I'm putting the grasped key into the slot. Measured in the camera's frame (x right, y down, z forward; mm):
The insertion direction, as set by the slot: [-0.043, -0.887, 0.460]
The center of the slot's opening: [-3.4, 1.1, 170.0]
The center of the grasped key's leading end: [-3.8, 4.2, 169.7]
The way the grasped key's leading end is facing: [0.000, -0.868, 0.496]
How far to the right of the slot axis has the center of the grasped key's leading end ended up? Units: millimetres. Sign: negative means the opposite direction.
-1
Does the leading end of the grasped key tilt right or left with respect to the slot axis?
right
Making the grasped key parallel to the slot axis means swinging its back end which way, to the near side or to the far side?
far side
